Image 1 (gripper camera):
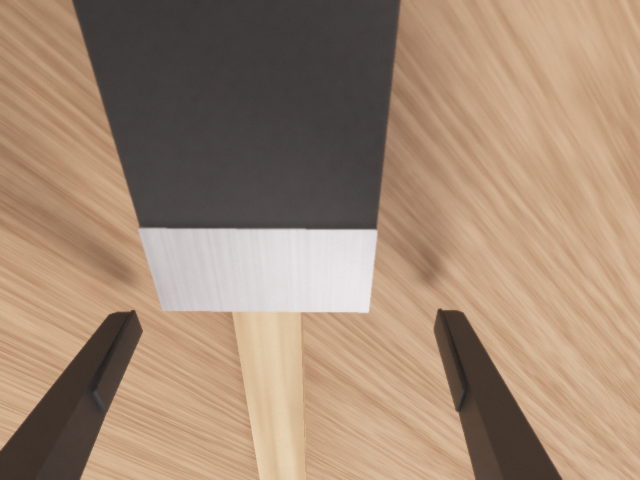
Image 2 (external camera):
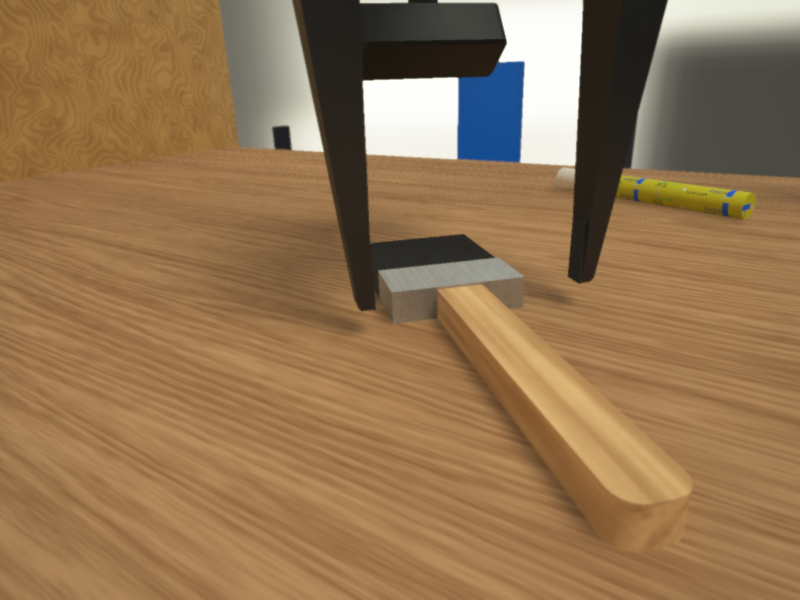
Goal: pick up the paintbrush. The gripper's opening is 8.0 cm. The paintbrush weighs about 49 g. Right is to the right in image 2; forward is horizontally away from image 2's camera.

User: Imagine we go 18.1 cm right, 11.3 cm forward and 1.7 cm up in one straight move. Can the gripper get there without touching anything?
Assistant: No
